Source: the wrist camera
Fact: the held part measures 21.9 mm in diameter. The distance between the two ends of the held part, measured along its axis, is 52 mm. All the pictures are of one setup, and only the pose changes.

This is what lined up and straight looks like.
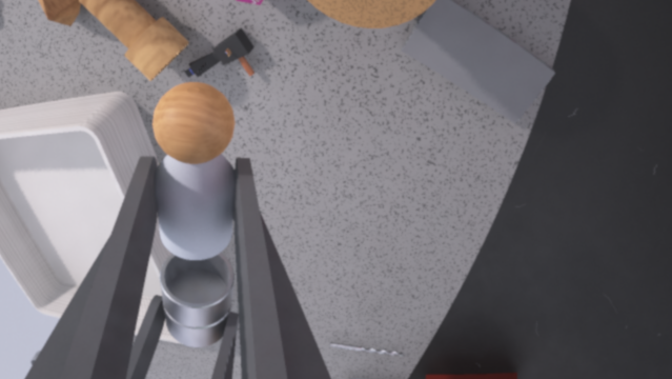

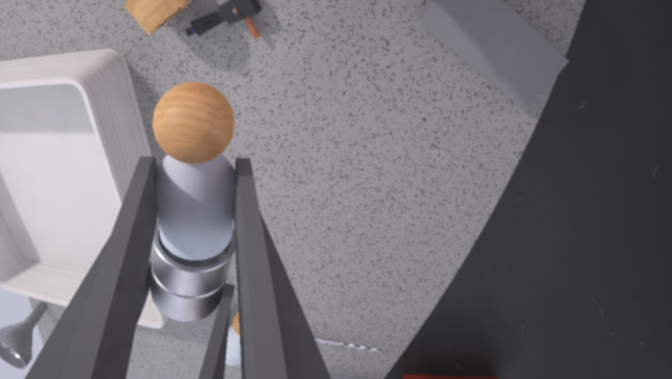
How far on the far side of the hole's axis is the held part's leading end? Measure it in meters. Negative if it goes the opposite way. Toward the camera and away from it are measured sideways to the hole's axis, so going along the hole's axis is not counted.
0.0000
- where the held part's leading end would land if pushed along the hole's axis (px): (195, 236)

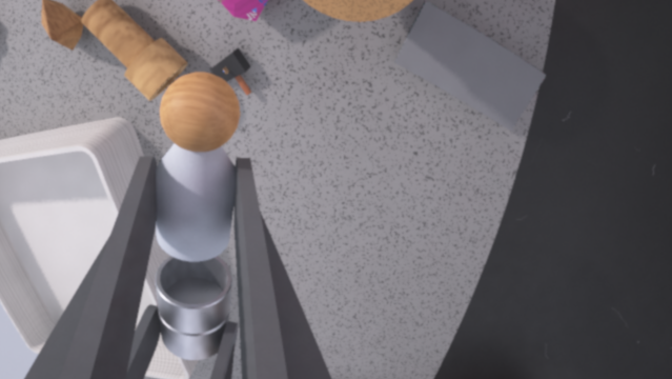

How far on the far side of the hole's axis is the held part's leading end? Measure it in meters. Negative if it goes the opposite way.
-0.0018
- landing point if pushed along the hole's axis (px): (193, 281)

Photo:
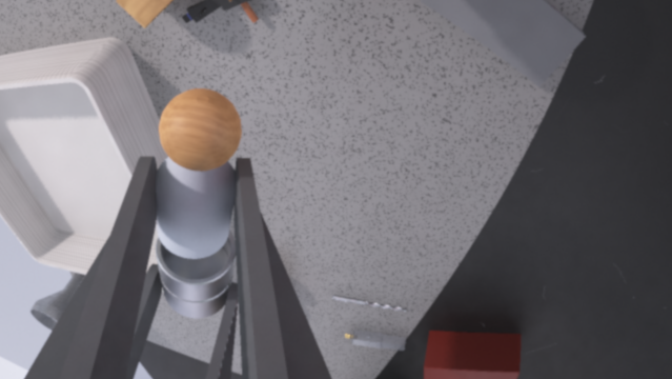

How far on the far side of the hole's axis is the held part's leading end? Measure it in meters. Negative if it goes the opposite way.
+0.0018
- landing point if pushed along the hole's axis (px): (193, 242)

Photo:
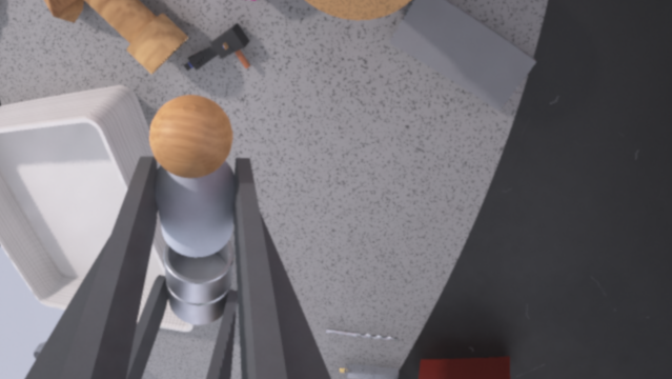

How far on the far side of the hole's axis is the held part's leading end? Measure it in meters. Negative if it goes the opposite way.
-0.0093
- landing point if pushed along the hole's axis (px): (198, 274)

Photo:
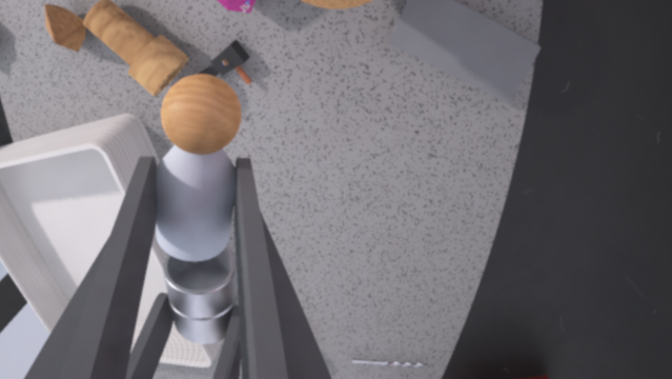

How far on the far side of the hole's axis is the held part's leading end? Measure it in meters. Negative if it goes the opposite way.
-0.0088
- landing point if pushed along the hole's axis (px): (199, 284)

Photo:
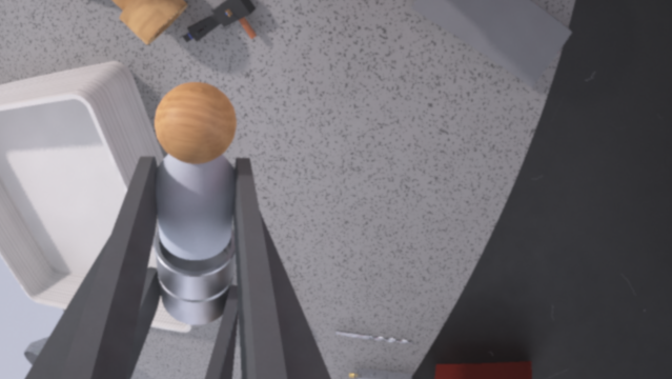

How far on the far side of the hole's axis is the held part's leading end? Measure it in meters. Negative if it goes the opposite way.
-0.0001
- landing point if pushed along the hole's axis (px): (195, 241)

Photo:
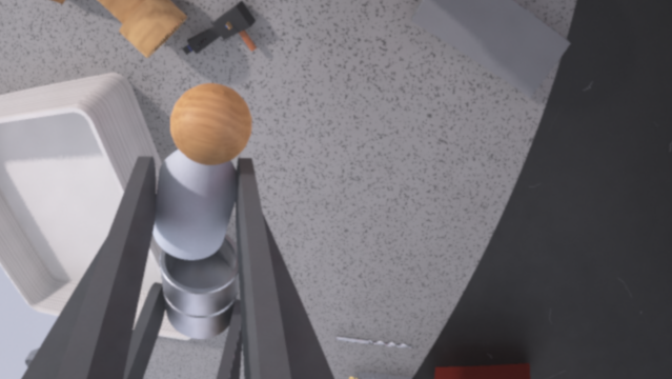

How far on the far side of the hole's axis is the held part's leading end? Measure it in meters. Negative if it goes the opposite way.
+0.0034
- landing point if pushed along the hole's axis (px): (189, 249)
